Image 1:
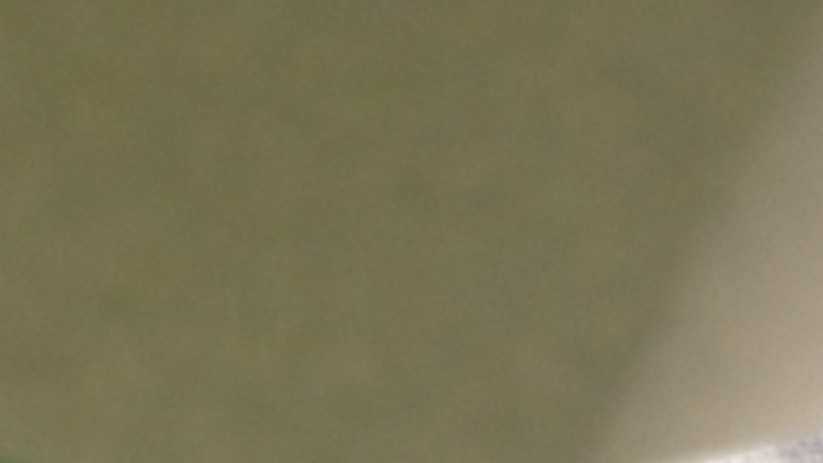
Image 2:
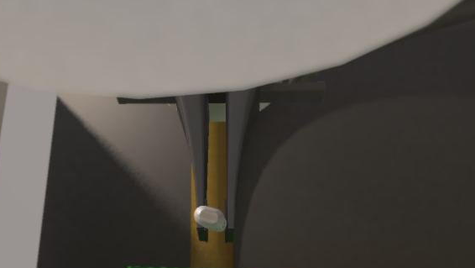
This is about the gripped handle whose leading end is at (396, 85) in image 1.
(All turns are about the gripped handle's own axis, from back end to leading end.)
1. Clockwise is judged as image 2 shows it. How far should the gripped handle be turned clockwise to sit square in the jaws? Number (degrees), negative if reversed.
-14
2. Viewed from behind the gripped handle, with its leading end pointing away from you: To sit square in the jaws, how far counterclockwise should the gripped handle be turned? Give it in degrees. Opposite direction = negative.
-14
